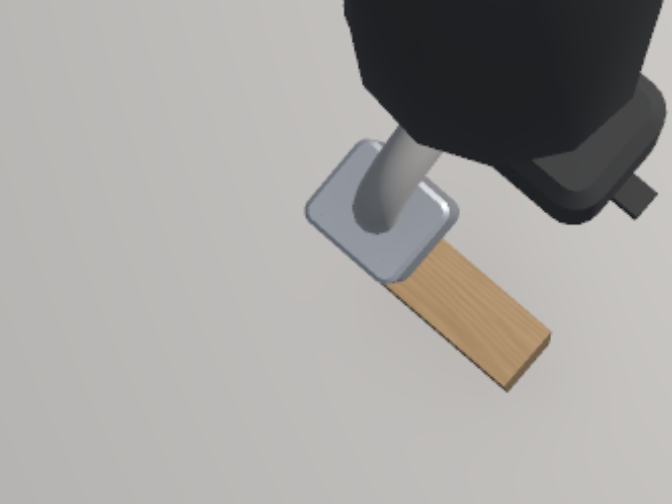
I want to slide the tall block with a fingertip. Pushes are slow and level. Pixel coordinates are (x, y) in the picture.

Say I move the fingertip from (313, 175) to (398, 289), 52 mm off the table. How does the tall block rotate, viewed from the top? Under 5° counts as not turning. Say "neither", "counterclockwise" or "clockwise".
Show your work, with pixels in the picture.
In the picture, it goes mostly down.
The center of mass is at (456, 302). Projected to the push's height, it's at (454, 298).
The push's line passes left of the center of mass.
Pushing down, left of the center of mass, turns it counterclockwise.
Answer: counterclockwise
